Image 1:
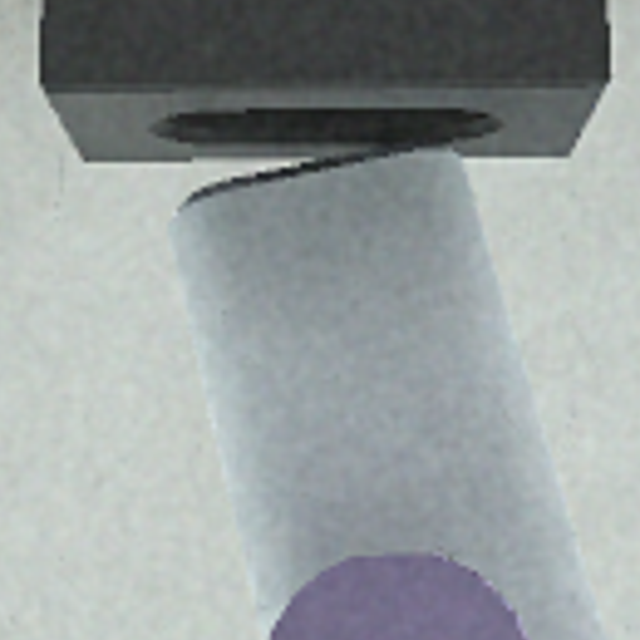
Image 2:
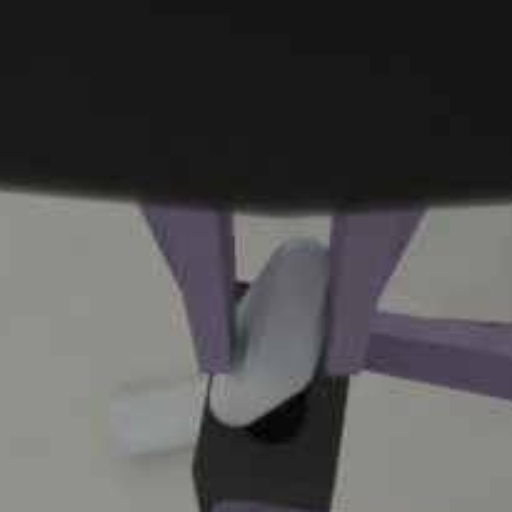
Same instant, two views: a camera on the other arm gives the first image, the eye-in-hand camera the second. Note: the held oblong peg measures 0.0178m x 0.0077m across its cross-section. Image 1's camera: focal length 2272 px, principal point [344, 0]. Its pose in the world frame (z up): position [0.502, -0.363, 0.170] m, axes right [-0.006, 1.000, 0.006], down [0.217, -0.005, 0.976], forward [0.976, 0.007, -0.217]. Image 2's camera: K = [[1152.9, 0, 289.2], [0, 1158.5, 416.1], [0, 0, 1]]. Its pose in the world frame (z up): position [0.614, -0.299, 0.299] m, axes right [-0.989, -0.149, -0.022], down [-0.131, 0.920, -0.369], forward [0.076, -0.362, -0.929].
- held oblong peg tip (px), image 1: [311, 179]
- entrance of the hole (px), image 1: [326, 127]
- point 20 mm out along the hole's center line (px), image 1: [330, 490]
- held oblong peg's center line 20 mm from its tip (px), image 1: [400, 510]
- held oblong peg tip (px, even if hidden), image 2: [245, 364]
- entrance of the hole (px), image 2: [279, 381]
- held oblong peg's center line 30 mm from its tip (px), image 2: [280, 327]
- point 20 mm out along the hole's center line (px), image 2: [280, 319]
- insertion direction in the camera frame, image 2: [-0.02, 0.36, 0.93]
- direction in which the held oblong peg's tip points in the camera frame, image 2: [-0.17, 0.10, 0.98]
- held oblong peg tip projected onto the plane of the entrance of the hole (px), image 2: [245, 370]
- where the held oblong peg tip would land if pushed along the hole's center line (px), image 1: [311, 145]
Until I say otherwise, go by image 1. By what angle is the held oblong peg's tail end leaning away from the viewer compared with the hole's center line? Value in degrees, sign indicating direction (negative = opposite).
-11.5
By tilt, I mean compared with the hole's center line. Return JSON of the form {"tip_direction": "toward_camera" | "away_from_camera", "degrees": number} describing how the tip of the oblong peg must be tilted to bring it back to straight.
{"tip_direction": "toward_camera", "degrees": 11.5}
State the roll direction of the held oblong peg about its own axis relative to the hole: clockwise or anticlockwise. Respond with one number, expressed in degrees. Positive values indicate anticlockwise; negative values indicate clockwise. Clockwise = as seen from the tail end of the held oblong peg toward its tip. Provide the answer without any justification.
-4.5
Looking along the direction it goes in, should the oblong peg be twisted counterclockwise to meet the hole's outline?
Yes.
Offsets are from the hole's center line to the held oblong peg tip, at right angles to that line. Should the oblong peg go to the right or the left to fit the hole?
It should go to the right.
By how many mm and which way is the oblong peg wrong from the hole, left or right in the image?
0.9 mm left
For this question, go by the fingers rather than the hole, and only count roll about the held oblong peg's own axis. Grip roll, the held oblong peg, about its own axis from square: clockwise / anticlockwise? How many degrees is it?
clockwise, 13.7 deg
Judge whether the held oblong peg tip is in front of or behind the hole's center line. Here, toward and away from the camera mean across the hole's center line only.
behind
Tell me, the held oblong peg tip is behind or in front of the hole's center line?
behind
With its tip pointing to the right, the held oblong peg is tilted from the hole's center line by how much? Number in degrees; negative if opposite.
-13.5
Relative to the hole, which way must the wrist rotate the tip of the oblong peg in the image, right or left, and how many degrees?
Right, 13.5 degrees
